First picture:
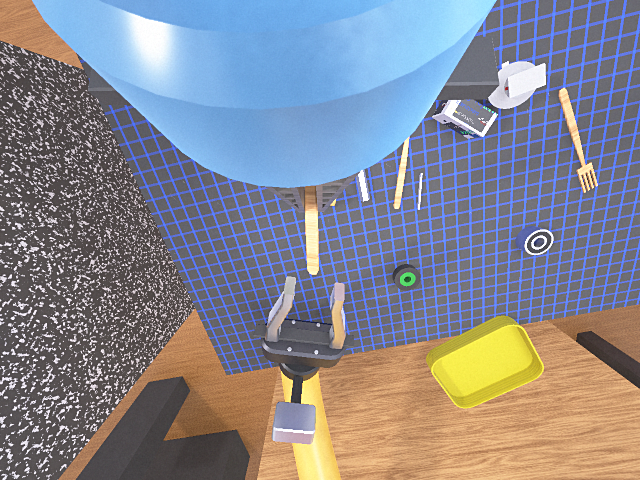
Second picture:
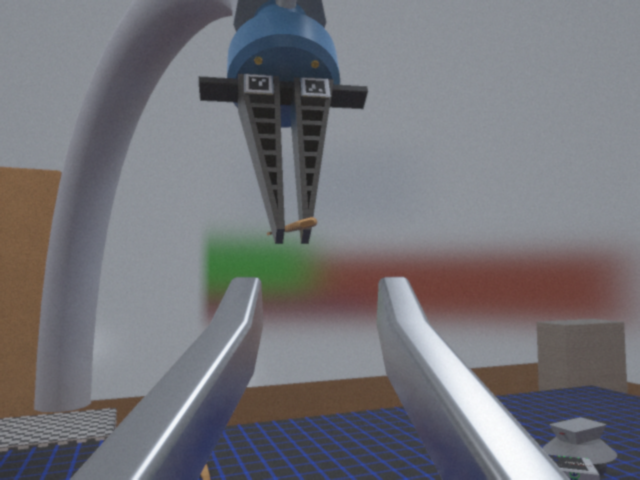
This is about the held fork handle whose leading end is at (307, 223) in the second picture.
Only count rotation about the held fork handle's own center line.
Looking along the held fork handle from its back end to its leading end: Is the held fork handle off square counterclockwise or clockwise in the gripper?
Clockwise

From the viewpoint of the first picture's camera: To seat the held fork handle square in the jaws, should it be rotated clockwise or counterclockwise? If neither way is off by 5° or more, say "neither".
Counterclockwise

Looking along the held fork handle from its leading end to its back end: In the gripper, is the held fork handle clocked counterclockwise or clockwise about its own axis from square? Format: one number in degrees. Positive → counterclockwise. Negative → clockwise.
14.3

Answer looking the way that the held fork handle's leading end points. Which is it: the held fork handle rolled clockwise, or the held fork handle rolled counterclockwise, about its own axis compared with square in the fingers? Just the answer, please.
Clockwise
